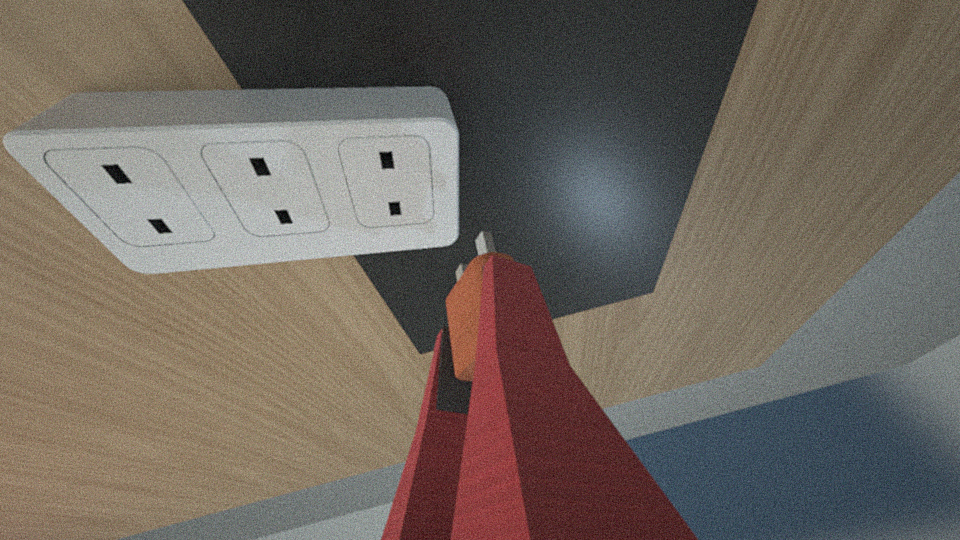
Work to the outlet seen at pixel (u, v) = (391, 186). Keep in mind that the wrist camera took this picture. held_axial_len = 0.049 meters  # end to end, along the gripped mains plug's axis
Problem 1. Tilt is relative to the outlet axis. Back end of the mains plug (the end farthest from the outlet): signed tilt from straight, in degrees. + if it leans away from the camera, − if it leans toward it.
7°

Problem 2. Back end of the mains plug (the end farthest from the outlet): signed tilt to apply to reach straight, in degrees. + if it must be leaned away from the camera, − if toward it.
-7°

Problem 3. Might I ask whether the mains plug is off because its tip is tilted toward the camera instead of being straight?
Yes

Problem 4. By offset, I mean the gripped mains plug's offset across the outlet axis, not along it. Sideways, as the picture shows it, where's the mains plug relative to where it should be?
Too far right

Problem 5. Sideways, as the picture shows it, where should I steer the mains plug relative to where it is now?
Further left

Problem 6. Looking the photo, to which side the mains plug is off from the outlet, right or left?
Right

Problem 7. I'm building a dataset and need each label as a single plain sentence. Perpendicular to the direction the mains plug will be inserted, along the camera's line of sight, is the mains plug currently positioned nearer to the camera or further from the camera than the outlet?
It is positioned further from the camera.

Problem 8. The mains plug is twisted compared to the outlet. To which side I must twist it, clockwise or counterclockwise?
Counterclockwise
